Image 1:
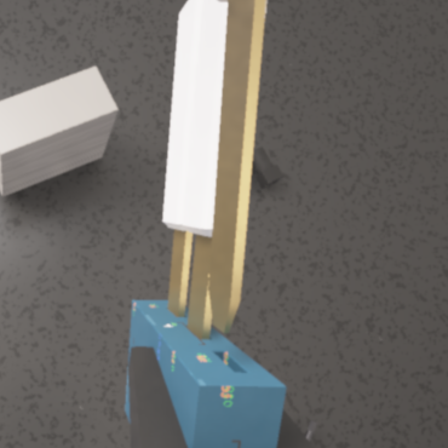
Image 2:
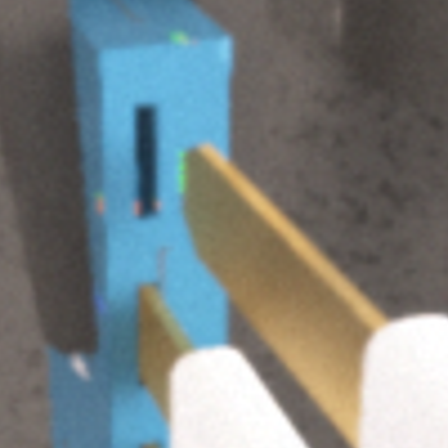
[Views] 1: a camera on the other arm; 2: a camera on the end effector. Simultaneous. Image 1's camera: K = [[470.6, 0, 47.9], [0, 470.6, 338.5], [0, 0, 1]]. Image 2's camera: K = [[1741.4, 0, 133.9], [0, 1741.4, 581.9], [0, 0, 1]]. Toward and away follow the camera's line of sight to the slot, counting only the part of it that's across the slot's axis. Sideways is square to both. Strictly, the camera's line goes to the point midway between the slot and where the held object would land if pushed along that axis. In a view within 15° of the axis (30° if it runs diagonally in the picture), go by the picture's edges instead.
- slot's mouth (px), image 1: [229, 360]
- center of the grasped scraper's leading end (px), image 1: [220, 328]
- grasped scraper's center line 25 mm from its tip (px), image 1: [229, 217]
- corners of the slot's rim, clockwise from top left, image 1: [212, 350], [223, 350], [248, 372], [235, 372]
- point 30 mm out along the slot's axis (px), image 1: [246, 230]
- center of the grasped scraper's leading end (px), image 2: [183, 179]
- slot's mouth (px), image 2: [146, 163]
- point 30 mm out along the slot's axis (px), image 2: [209, 247]
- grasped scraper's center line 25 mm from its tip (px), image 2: [248, 251]
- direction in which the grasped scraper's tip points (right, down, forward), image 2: [-0.29, -0.53, 0.80]
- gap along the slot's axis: 8 mm
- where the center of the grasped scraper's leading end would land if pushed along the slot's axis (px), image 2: [168, 159]
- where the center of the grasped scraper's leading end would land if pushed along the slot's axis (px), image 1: [216, 360]
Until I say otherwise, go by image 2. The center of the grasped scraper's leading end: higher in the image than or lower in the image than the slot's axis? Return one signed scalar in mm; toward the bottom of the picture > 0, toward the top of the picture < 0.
0
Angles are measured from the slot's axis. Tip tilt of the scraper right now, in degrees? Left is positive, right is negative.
+2.4°
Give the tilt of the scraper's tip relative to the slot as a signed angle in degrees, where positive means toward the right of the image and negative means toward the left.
-2.4°
